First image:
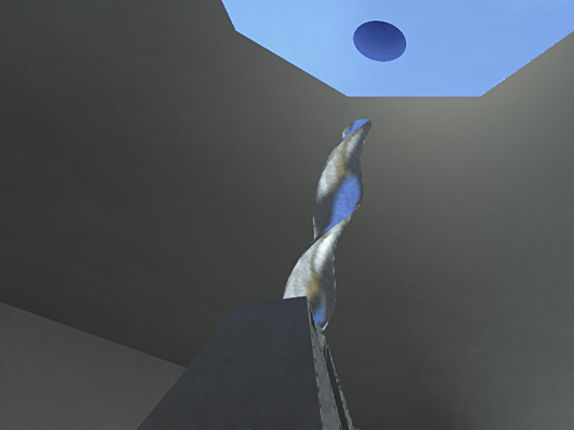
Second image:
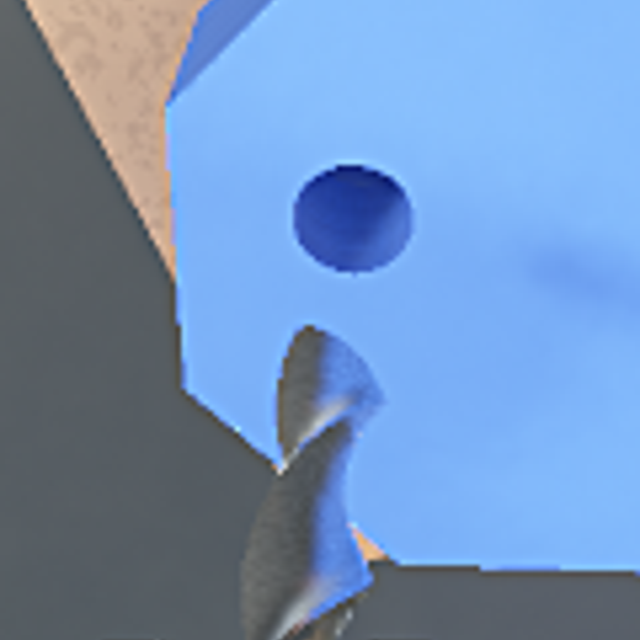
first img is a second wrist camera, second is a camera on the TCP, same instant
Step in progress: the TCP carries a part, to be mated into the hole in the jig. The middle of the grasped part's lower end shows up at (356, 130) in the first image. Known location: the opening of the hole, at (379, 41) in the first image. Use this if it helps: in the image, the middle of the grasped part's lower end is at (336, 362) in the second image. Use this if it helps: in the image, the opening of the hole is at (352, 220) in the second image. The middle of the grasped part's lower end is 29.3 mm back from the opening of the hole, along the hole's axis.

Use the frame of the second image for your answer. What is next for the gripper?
It's lined up and straight, so slide it straight in.
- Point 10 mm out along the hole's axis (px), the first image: (371, 70)
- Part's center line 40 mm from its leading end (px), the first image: (314, 281)
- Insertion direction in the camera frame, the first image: [0.28, -0.84, 0.47]
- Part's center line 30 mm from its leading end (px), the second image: (310, 550)
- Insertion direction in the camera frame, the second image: [0.09, -0.54, 0.84]
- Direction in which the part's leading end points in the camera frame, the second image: [0.11, -0.54, 0.84]
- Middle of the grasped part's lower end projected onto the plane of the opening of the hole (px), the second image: (351, 225)
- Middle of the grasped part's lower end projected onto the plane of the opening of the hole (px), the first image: (382, 42)
